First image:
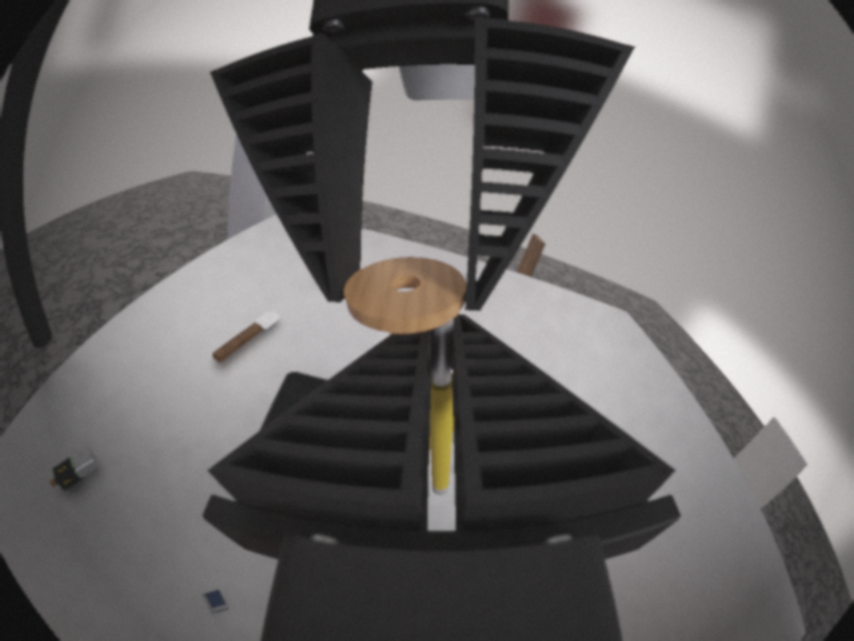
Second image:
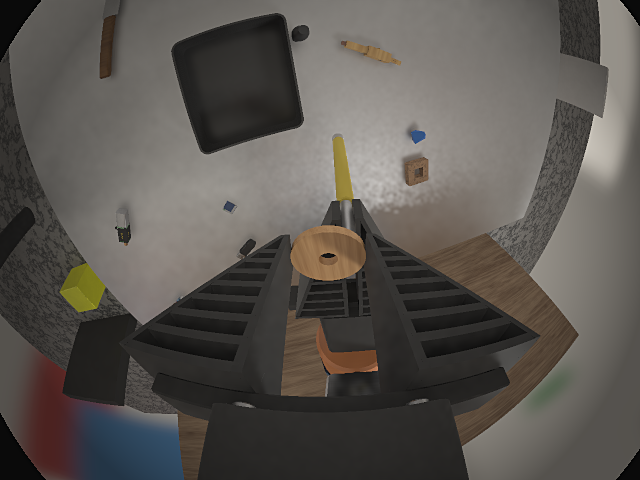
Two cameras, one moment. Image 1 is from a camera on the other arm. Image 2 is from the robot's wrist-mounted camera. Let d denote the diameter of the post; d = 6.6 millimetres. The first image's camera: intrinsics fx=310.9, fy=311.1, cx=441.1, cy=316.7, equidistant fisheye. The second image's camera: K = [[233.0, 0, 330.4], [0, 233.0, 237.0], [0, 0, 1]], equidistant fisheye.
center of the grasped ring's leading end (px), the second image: (328, 252)
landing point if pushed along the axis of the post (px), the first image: (407, 319)
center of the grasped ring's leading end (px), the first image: (405, 296)

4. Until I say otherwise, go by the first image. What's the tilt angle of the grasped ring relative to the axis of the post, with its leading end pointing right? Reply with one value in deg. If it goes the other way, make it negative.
0
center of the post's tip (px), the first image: (441, 320)
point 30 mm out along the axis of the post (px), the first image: (442, 221)
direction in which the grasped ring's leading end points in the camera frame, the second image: [-0.02, -0.71, 0.70]
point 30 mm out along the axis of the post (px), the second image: (354, 292)
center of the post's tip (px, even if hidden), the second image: (349, 237)
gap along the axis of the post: 8 mm

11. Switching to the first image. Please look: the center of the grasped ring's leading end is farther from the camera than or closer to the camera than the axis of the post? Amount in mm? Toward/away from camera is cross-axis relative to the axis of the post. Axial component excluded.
farther, 1 mm
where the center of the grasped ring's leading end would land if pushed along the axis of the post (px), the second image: (328, 238)
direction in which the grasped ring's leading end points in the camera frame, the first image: [-0.01, 0.80, 0.60]
